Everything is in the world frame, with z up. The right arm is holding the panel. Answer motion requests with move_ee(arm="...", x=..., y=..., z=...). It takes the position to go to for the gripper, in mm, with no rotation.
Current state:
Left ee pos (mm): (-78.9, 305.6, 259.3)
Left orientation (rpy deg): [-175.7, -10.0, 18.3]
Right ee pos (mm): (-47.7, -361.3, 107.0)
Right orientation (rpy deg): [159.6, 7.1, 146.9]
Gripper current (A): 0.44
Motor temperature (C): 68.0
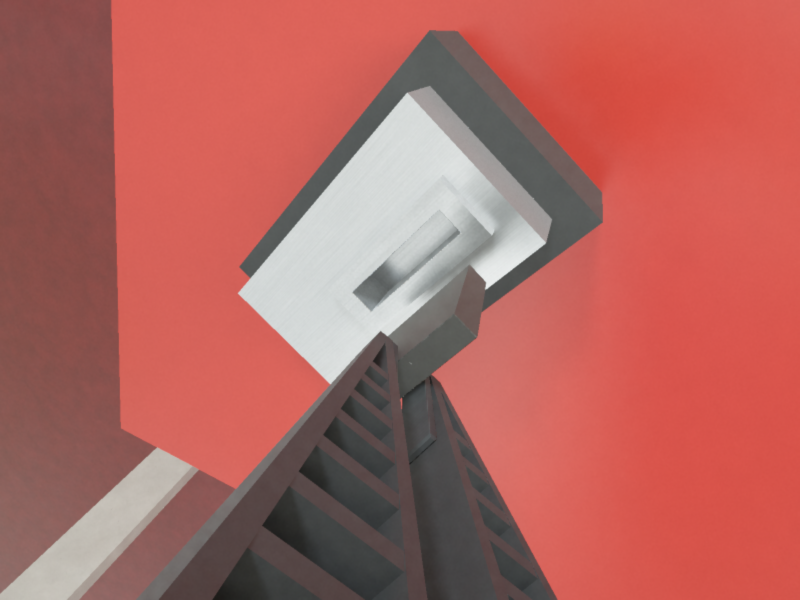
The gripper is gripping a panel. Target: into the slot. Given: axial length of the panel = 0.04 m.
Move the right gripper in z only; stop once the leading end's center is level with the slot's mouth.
move_ee(arm="right", x=-47.7, y=-361.3, z=94.3)

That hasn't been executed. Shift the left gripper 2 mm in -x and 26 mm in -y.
move_ee(arm="left", x=-80.9, y=279.6, z=259.3)

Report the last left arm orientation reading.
[-175.7, -10.0, 18.3]
